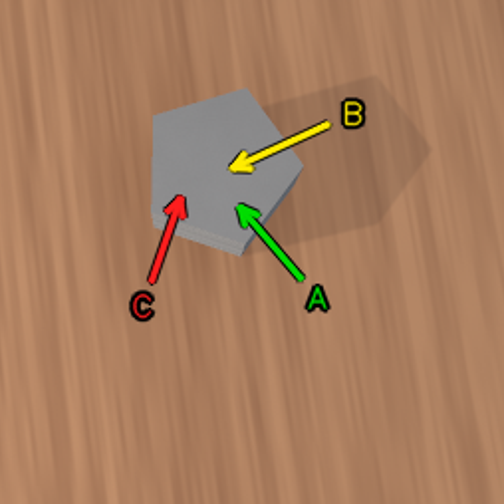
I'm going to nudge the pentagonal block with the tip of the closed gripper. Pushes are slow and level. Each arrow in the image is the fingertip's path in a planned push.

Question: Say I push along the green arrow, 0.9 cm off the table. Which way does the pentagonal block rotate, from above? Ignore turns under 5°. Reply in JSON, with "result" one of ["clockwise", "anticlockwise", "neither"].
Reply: {"result": "neither"}
